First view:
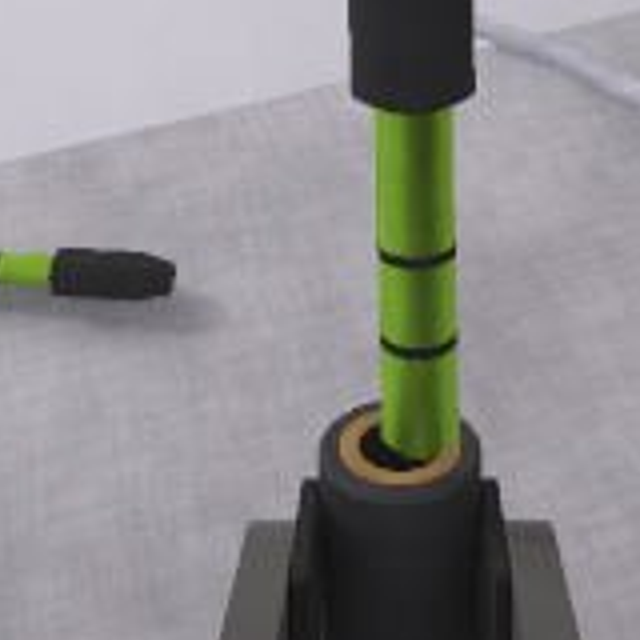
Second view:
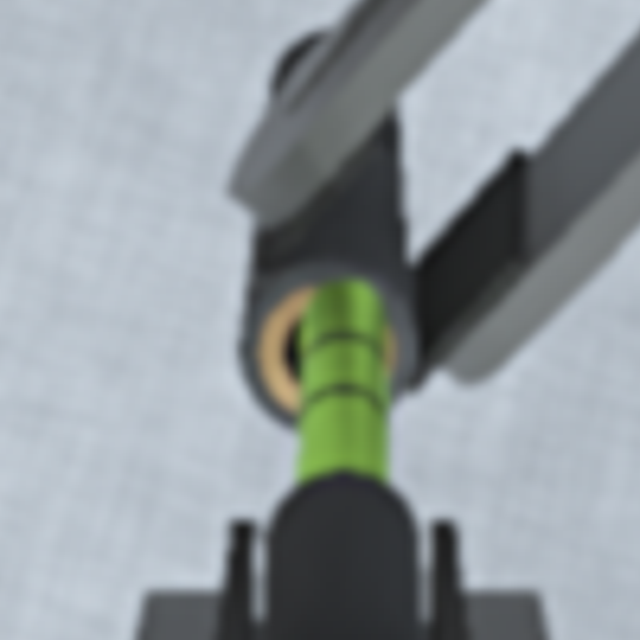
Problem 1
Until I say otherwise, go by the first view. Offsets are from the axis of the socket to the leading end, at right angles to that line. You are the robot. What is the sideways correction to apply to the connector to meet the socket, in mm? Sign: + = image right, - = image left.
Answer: -1.8 mm

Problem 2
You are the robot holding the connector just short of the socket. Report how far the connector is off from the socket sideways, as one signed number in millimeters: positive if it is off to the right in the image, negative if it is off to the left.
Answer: +1.8 mm

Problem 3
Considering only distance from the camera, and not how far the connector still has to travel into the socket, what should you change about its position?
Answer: Move it farther from the camera

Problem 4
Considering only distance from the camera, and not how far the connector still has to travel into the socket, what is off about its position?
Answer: It is too close to the camera

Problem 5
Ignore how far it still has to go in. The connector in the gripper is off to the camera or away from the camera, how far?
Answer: To the camera, 4.2 mm.

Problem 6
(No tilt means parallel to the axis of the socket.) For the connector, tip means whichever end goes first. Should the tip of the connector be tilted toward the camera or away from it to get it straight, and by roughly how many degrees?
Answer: Away from the camera, 2°
